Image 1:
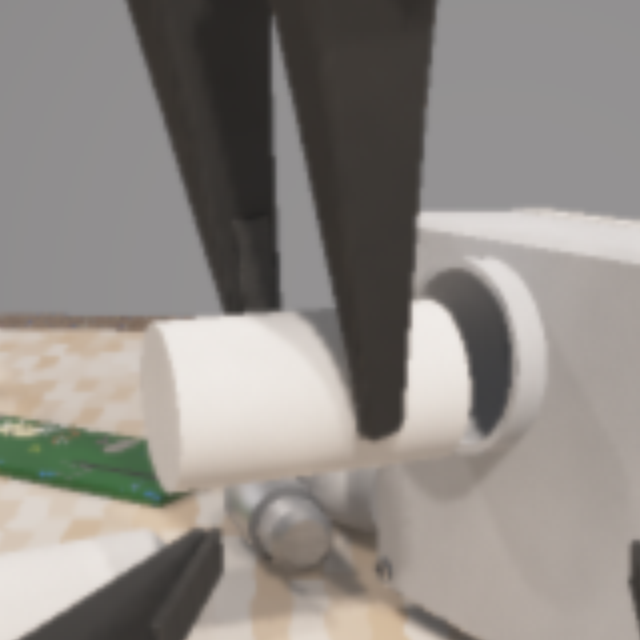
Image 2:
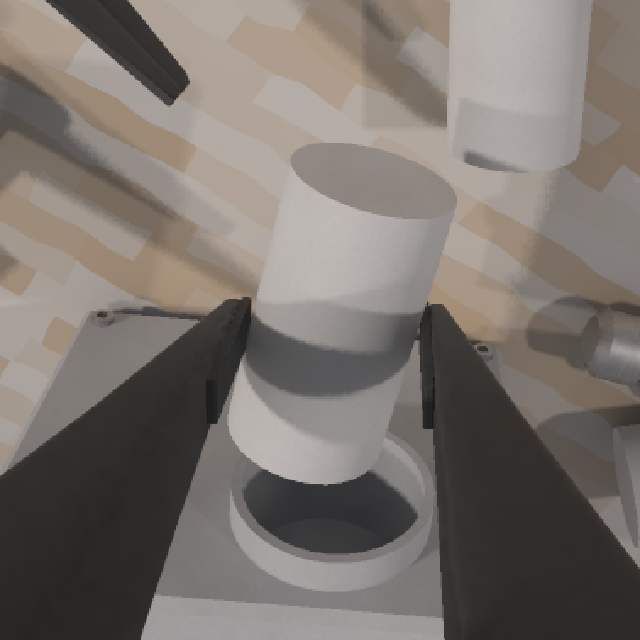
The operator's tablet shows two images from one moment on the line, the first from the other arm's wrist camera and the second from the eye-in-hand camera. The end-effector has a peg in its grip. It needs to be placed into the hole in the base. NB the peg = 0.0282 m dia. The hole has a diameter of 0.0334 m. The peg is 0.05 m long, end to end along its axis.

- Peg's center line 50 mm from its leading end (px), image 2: (374, 179)
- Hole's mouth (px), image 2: (334, 483)
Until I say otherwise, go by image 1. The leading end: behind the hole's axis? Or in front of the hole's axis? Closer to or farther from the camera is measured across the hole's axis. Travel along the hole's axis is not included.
In front
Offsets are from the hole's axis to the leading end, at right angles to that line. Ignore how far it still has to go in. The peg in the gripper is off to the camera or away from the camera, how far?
To the camera, 5.5 mm.
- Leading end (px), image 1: (433, 378)
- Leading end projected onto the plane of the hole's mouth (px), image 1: (476, 374)
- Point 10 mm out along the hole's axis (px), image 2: (338, 438)
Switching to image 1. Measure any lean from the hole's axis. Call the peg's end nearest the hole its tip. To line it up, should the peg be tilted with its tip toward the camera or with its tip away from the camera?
Tilt it 9° with its tip away from the camera.
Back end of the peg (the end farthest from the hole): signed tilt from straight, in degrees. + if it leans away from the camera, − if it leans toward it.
9°
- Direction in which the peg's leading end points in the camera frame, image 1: [0.88, -0.08, 0.47]
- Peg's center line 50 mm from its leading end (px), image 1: (161, 407)
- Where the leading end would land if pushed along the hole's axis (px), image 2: (301, 471)
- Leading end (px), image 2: (305, 429)
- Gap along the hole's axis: 9.6 mm
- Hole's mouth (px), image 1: (457, 356)
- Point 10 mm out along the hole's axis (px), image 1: (413, 360)
